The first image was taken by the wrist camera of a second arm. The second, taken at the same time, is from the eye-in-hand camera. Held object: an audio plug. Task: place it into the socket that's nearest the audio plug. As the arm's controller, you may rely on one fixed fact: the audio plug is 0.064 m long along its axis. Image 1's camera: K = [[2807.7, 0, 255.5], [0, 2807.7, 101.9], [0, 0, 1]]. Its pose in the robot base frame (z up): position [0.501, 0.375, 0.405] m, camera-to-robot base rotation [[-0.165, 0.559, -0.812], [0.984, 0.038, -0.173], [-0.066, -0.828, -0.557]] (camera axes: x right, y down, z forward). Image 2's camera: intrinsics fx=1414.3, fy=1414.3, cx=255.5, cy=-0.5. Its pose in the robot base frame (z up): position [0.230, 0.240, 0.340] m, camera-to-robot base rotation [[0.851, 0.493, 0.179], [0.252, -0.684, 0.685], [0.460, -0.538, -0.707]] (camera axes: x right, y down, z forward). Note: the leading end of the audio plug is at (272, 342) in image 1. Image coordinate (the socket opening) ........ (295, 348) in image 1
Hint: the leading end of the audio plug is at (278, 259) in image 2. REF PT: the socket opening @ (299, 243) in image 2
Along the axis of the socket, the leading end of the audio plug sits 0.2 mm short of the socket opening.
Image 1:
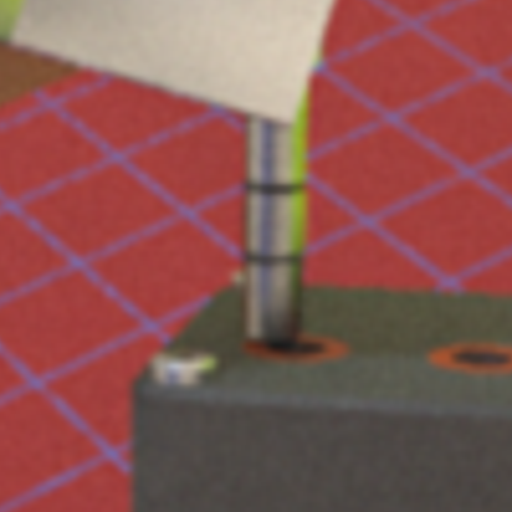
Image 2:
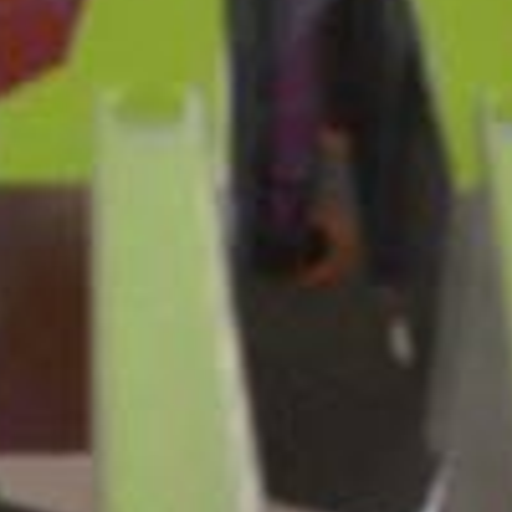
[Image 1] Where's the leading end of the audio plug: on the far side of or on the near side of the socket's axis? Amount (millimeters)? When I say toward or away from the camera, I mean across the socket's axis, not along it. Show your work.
Image 1: tip at (272, 342), socket at (295, 348)
Image 2: tip at (278, 259), socket at (299, 243)
Let g be the gap along the axis, d the offset away from image 1's camera, and s the offset to the right in image 1
s ≈ -2.5 mm
In image 1 it looks 0.6 mm out along the axis: 0.97 g + 0.23 d = 0.6
In image 2 it looks -2.1 mm across the axis (right is positive): -1.0 d - 0.01 s = -2.1
Solving: g = 0.1 mm, d = 2.1 mm
Answer: far side, 2.1 mm
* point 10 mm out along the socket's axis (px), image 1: (297, 255)
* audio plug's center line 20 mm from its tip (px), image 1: (275, 155)
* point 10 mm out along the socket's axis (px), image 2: (305, 188)
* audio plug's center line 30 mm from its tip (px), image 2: (294, 75)
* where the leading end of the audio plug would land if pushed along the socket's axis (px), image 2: (278, 260)
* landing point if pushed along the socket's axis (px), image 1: (272, 343)

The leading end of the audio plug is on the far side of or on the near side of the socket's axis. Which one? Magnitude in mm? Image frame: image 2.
near side, 2.5 mm

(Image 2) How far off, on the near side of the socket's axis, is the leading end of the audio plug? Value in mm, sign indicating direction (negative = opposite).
2.5
